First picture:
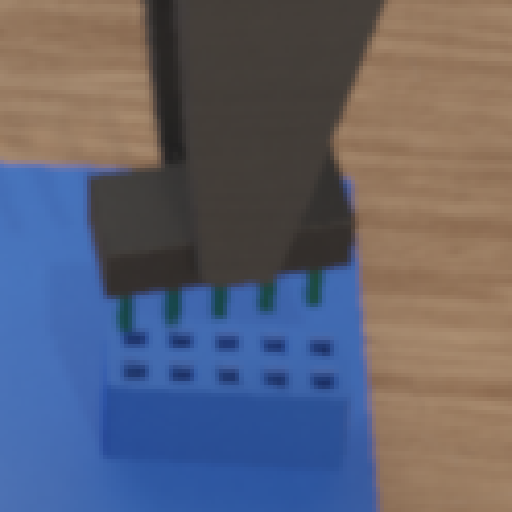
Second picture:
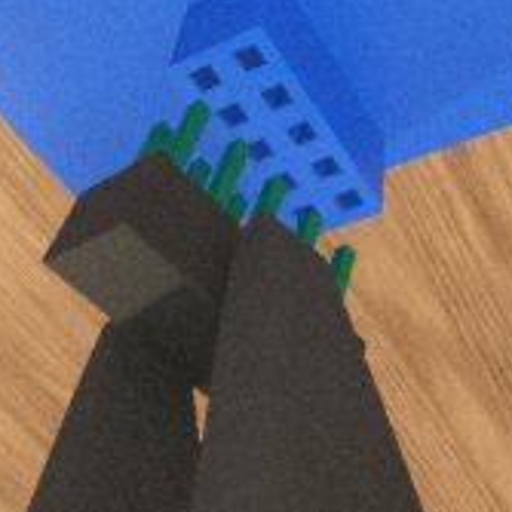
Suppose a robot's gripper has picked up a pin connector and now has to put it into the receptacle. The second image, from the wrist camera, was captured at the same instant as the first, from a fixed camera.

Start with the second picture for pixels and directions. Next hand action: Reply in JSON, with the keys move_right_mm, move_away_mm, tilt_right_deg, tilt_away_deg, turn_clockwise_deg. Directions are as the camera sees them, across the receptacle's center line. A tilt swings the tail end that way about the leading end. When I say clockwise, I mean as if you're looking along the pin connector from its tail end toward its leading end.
{"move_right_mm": 2.4, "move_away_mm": 3.0, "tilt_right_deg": 9, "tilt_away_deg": -5, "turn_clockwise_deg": 11}
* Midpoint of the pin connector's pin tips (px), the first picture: [213, 295]
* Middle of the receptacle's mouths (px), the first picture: [228, 357]
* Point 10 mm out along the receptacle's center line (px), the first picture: [233, 316]
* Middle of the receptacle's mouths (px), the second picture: [280, 143]
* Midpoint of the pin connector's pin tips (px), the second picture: [257, 191]
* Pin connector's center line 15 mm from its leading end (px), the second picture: [226, 268]
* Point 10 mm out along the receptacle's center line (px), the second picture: [274, 185]
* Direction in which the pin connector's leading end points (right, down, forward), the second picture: [0.31, -0.70, 0.64]
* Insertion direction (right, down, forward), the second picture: [0.15, -0.68, 0.72]
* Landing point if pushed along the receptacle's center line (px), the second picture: [267, 127]
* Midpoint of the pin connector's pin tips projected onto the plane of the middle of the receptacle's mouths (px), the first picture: [206, 356]
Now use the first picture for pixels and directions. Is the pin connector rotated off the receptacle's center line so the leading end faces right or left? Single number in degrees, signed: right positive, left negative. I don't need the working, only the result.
1
